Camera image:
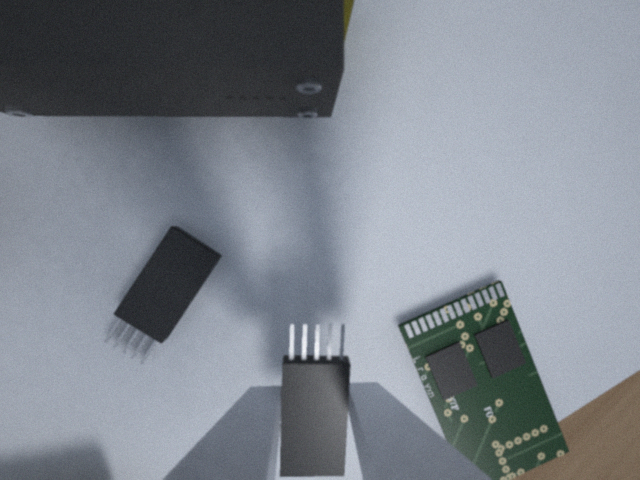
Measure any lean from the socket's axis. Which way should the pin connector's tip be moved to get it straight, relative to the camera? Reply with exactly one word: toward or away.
away
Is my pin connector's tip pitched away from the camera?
No.
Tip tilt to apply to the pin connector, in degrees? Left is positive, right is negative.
+2°
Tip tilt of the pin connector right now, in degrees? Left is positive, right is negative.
-2°
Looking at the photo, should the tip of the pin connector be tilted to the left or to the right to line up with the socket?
To the left.
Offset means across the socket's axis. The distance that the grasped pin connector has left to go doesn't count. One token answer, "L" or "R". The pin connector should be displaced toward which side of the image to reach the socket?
L
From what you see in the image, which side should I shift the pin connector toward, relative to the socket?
The left
